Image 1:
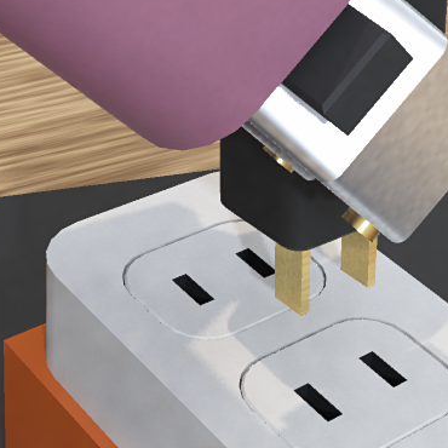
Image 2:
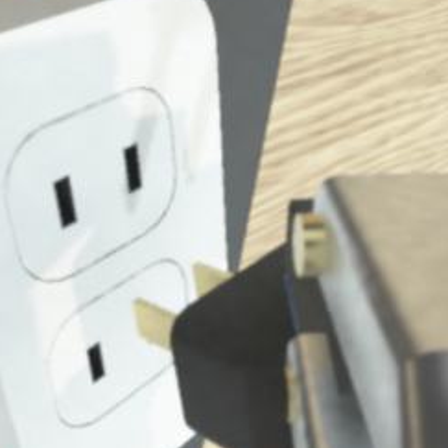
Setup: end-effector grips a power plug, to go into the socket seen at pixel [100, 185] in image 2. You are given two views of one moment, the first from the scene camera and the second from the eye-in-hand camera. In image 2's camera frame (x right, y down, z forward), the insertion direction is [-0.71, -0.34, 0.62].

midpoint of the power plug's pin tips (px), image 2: x=167, y=297
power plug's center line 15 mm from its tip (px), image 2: x=239, y=327
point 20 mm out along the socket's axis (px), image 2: x=200, y=230
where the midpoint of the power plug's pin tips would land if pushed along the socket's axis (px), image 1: x=319, y=333
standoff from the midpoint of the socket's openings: 8 mm

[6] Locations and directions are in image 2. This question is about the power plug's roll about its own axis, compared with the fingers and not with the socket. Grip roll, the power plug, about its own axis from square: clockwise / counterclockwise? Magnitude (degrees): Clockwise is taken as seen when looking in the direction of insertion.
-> 0.0°
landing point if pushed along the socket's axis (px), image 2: x=134, y=278

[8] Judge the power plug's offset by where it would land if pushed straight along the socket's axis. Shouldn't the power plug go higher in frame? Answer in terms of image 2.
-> Yes
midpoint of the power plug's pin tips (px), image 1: x=325, y=292

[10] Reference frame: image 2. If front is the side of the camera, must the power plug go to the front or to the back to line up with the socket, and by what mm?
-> To the front, 16 mm.
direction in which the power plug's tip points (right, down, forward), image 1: [0.00, 0.91, 0.42]

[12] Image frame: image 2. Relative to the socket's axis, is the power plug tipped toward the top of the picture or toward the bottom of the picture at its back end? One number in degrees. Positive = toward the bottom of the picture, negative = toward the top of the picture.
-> -4.9

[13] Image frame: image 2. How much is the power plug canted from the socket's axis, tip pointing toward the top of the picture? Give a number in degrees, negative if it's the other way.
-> -4.9
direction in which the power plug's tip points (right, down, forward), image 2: [-0.69, -0.23, 0.68]

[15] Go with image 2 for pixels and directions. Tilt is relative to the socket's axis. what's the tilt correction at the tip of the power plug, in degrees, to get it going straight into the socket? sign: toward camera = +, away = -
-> +5.1°

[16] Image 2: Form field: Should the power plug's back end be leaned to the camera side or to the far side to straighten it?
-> The back end should be leaned 5.1° to the far side.
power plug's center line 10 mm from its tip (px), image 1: x=326, y=234

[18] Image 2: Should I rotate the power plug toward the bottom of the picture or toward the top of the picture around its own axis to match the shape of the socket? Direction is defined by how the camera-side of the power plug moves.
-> down
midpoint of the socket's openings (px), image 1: x=225, y=275

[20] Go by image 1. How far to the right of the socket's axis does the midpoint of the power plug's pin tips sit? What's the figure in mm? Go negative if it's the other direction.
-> 16

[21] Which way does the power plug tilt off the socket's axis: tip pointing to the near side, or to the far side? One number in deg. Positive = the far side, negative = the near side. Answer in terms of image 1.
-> -5.2

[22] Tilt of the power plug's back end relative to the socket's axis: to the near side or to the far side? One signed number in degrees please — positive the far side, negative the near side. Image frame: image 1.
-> 5.2

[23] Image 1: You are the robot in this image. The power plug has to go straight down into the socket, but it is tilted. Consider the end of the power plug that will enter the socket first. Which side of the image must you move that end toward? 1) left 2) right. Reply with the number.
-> 1

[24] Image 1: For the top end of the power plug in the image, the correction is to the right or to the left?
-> right
